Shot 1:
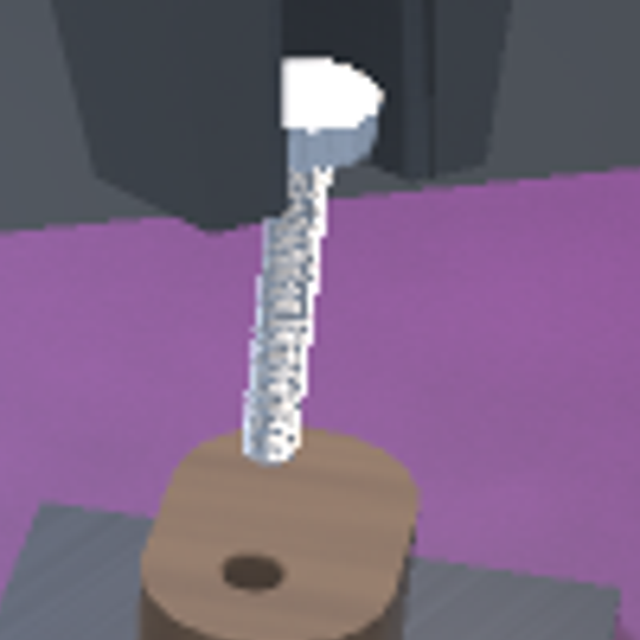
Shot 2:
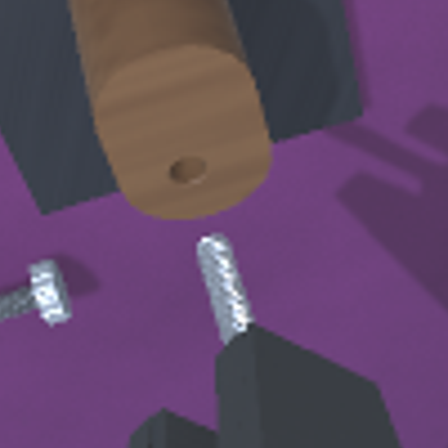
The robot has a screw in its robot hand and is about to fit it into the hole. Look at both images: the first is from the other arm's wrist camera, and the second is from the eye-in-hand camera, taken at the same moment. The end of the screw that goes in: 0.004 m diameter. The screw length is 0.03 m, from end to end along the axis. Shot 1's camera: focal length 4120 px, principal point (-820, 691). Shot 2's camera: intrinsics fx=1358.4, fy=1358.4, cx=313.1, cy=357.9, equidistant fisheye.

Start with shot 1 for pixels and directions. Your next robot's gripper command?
It's lined up and straight, so guide it straight in.
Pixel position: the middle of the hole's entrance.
(253, 571)
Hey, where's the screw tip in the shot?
(268, 450)
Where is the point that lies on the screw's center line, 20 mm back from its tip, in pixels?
(294, 220)
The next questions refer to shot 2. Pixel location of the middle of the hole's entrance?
(188, 171)
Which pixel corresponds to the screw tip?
(212, 245)
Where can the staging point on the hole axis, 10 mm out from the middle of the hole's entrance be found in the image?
(205, 234)
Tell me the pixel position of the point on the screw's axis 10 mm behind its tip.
(233, 314)
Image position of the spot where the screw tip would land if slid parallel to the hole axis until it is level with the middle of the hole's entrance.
(192, 172)
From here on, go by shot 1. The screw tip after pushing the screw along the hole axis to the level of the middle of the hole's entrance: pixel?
(257, 575)
